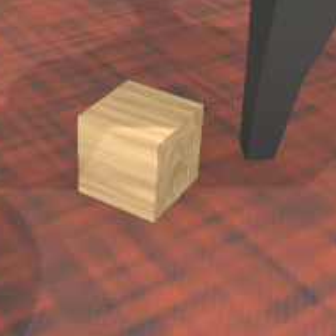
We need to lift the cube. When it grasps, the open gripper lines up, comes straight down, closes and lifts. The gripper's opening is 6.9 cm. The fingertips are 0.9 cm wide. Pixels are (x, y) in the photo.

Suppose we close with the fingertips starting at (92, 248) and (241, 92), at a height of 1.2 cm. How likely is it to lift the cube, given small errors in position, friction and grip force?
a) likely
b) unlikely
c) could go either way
a
